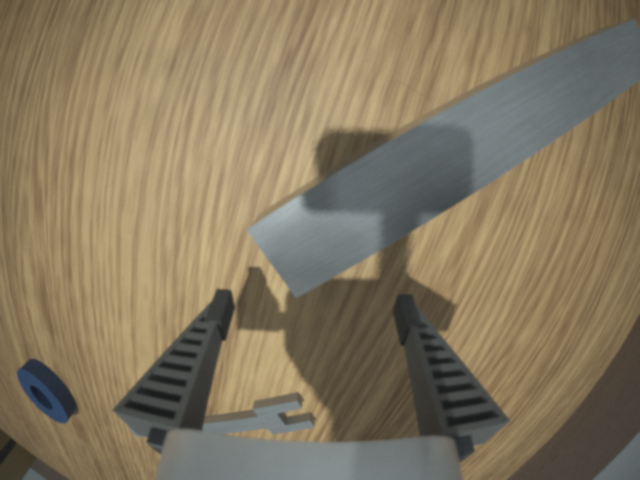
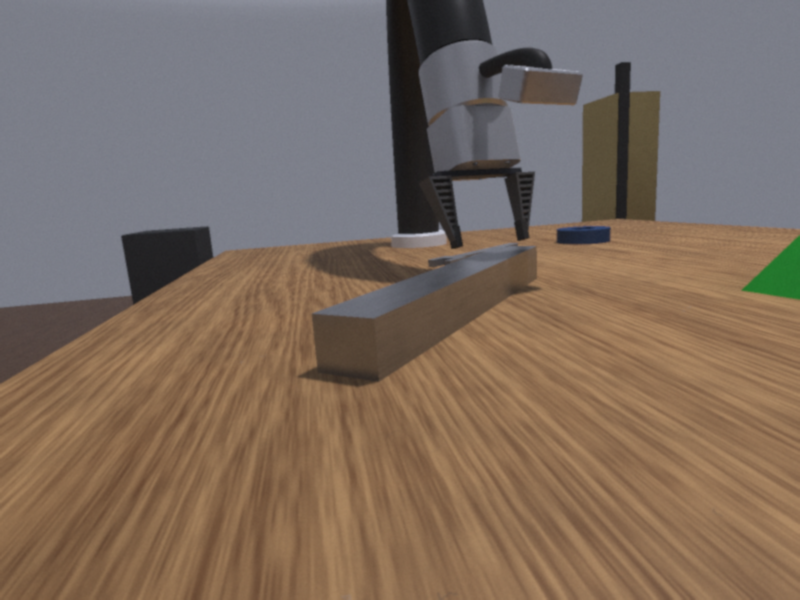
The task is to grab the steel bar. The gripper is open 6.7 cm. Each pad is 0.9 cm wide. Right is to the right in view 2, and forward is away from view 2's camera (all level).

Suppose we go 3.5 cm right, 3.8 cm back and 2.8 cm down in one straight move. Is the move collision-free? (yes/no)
no
